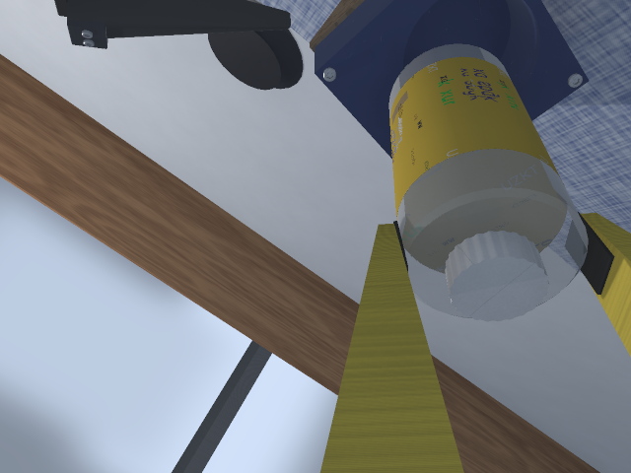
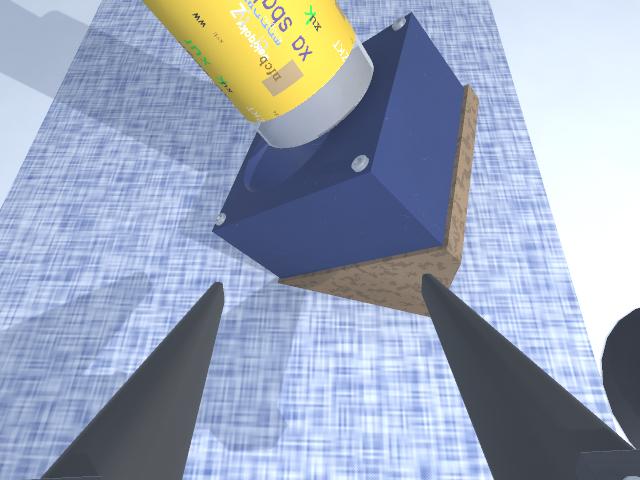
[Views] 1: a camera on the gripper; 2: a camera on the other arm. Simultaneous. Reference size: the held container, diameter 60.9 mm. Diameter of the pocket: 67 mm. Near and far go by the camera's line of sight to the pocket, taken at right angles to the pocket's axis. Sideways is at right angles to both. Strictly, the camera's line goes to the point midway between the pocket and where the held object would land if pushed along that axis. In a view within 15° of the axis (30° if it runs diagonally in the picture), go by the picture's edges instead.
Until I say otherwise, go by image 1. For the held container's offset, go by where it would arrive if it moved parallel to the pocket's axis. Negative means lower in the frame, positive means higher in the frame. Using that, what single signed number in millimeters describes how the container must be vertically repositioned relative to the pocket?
+20.3 mm
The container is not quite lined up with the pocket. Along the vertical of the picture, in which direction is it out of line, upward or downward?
Downward
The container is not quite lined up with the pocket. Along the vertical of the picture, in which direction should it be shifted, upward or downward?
Upward
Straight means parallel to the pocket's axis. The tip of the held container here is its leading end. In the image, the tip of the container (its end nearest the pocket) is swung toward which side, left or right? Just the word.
right
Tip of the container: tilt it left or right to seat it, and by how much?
Left by 4°
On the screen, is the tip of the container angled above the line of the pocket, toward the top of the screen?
Yes
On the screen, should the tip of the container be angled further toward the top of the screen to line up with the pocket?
No
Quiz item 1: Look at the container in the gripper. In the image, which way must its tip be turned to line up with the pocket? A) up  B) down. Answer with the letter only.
B
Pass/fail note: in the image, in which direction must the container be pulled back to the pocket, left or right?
Right
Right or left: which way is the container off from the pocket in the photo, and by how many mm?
Left, 8.7 mm
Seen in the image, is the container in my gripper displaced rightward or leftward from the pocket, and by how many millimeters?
Leftward, 8.7 mm
